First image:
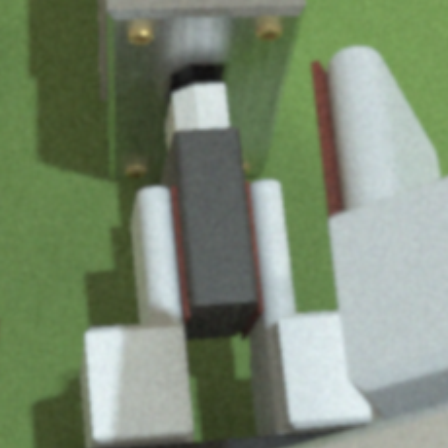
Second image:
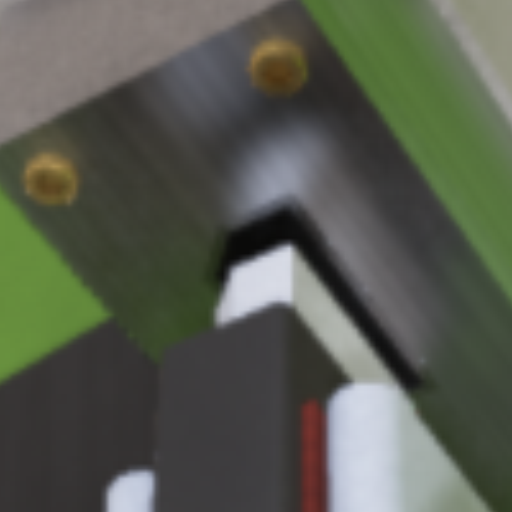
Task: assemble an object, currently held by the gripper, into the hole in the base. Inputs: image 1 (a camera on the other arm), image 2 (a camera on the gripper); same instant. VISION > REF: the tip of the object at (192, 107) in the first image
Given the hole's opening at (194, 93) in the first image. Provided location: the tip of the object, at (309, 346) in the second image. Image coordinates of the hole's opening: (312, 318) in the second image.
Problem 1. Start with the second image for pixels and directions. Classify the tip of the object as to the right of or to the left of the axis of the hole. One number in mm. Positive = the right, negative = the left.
0.1
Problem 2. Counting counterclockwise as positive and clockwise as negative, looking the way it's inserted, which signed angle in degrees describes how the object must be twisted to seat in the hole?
3°
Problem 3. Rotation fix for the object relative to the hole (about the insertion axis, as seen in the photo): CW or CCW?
CCW
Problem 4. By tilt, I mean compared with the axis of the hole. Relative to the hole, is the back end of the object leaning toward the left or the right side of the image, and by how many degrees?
Toward the right side, 5 degrees
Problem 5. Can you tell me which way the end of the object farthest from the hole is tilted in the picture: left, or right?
Right
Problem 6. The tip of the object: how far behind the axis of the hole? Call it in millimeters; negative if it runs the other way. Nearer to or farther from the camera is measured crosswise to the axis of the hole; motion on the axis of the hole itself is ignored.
0.9
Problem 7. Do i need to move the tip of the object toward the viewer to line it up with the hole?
Yes
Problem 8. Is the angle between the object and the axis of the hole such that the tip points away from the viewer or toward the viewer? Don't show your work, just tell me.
Toward
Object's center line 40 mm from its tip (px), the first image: (215, 321)
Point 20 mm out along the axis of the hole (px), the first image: (200, 194)
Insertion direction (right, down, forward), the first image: [-0.04, -0.94, 0.34]
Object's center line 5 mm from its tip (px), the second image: (309, 390)
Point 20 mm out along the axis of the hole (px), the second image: (289, 492)
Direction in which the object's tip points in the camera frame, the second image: [0.00, -0.79, 0.61]
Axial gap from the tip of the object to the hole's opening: 2.5 mm
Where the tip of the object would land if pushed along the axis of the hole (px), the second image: (312, 326)
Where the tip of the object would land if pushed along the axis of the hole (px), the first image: (191, 95)
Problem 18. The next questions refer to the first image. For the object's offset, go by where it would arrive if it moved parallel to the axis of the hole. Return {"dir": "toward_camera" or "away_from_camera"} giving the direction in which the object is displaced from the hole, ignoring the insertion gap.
{"dir": "away_from_camera"}
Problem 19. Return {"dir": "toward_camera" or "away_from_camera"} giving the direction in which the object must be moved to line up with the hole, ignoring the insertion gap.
{"dir": "toward_camera"}
